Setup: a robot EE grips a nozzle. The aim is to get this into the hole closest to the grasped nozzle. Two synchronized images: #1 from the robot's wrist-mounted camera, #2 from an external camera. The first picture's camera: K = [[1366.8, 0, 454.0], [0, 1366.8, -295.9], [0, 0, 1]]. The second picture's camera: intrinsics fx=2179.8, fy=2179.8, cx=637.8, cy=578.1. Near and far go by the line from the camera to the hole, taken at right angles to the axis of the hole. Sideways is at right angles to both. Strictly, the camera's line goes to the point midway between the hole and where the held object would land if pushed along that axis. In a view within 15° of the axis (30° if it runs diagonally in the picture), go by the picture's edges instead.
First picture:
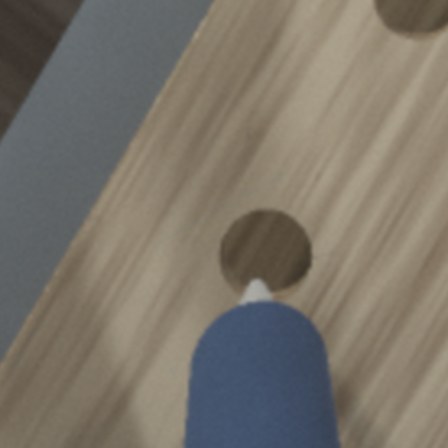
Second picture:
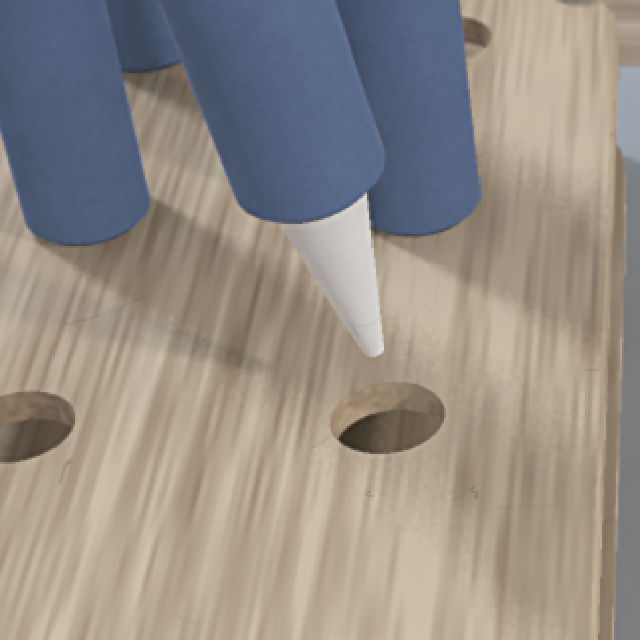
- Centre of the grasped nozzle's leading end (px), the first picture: [256, 287]
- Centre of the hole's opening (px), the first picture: [265, 256]
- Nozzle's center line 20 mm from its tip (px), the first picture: [259, 366]
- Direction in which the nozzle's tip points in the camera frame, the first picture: [-0.16, 0.03, 0.99]
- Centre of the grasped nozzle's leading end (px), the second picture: [374, 350]
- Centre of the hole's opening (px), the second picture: [387, 417]
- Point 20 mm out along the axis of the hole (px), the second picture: [360, 243]
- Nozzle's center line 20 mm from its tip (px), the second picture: [312, 179]
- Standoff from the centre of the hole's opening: 7 mm
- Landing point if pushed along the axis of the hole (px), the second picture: [383, 412]
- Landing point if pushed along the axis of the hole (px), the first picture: [265, 263]
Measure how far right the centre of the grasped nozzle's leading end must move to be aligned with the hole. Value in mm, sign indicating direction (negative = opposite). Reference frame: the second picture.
0
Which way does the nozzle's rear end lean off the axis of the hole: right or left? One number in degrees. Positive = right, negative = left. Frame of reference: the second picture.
-9
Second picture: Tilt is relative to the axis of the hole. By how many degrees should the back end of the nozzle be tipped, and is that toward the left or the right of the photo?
9°, toward the right.
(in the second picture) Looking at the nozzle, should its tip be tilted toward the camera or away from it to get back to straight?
toward
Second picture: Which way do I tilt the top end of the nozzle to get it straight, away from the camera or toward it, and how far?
Away from the camera, 2 degrees
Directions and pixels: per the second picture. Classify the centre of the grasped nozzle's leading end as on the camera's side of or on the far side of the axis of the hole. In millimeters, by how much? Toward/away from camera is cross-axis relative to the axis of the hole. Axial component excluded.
1 mm to the far side
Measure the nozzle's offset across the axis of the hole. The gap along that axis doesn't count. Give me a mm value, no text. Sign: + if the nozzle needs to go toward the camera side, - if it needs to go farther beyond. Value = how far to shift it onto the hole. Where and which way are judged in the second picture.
1
